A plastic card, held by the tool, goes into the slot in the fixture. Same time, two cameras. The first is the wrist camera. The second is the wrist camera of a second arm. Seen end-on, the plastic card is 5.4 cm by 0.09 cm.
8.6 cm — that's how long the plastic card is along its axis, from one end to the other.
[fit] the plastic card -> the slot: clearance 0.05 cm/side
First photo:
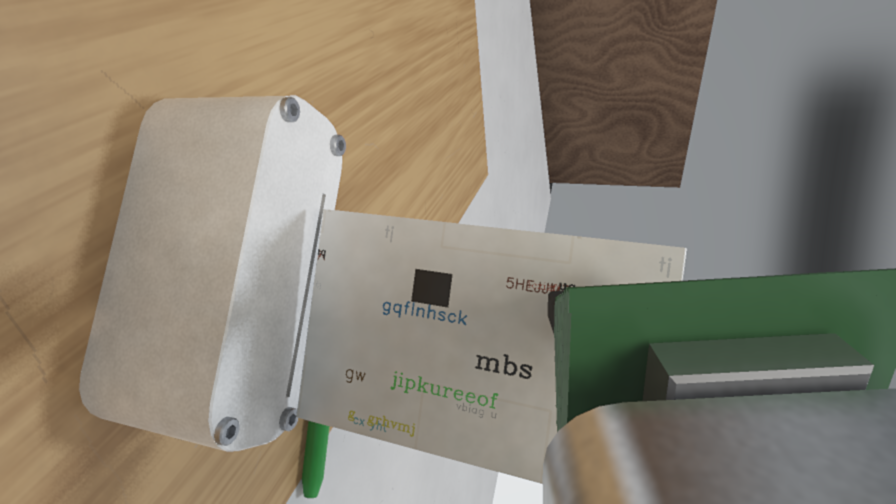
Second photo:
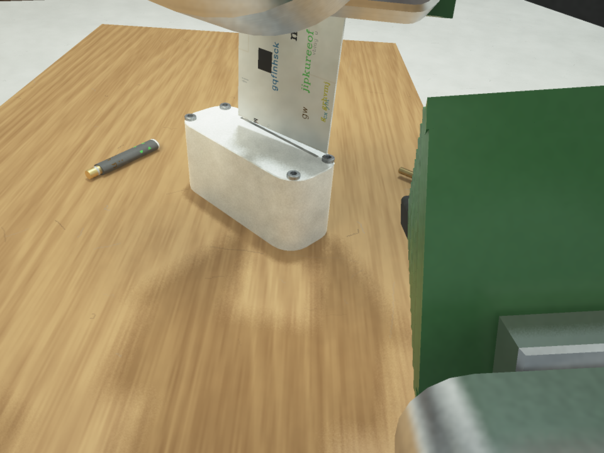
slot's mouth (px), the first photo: (306, 292)
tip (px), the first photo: (310, 312)
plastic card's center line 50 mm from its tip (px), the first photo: (497, 348)
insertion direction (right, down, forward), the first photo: [-0.94, -0.08, 0.33]
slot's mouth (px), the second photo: (277, 135)
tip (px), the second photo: (280, 133)
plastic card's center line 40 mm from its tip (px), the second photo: (286, 50)
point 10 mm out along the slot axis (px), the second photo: (277, 117)
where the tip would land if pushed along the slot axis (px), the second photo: (280, 141)
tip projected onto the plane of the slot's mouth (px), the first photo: (297, 310)

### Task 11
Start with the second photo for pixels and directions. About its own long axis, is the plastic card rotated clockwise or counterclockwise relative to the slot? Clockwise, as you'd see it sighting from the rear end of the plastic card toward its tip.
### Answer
counterclockwise

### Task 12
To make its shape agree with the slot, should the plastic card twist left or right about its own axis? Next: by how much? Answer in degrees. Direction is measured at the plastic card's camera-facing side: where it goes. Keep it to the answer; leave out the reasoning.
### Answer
left, 8.0°

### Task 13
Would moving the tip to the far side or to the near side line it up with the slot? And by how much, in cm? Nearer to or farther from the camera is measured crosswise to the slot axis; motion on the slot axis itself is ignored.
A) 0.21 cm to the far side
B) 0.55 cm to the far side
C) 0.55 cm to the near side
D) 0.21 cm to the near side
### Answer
B

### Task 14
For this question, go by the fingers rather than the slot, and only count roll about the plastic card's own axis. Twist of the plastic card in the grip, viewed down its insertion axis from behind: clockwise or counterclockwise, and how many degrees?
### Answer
Clockwise 27.3°

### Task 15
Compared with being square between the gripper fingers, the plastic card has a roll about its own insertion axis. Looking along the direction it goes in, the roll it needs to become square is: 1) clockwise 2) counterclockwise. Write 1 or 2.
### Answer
2

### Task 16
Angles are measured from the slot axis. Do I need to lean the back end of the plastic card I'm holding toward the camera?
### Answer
No.

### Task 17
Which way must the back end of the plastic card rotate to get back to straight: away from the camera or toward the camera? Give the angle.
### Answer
Away from the camera, 1.7°

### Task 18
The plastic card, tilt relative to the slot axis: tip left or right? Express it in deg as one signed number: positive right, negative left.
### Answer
-1.5

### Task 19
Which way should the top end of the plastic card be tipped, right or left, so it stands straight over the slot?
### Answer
It should be tipped left.

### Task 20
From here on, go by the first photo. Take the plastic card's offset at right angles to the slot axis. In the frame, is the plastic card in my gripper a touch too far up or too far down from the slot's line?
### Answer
down

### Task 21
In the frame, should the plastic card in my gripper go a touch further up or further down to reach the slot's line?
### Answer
up

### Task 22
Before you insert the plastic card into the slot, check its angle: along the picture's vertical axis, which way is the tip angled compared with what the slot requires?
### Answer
Up

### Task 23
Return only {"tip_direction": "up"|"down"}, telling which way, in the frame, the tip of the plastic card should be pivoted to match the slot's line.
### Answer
{"tip_direction": "down"}
